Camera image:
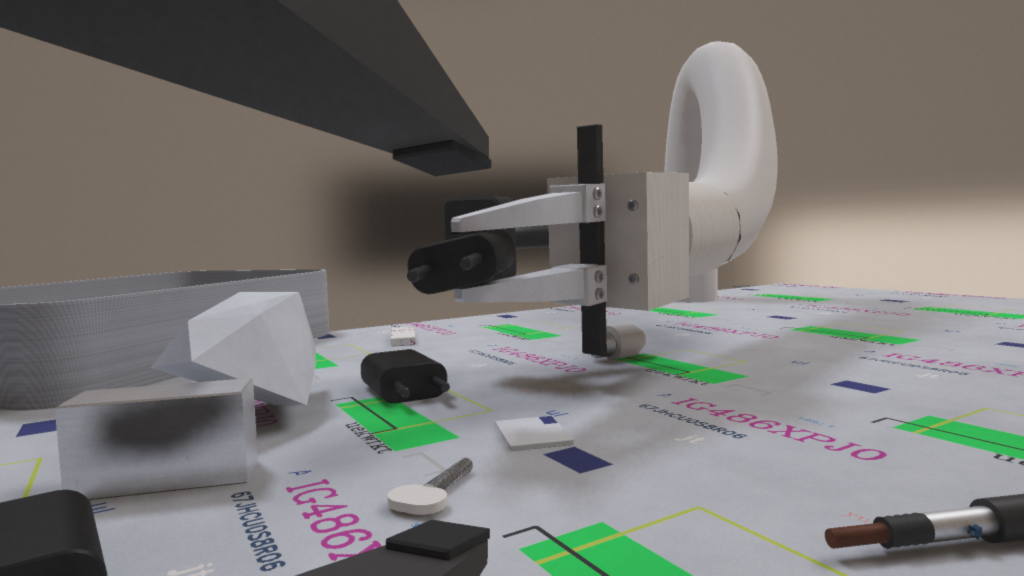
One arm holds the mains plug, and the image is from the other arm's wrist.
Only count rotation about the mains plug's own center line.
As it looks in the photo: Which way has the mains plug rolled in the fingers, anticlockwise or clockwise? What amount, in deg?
12° anticlockwise
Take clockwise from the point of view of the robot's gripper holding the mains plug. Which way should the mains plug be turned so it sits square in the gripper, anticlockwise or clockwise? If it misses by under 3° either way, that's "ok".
Anticlockwise
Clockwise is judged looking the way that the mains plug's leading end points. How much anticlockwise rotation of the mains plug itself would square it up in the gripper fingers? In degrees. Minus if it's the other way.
+12
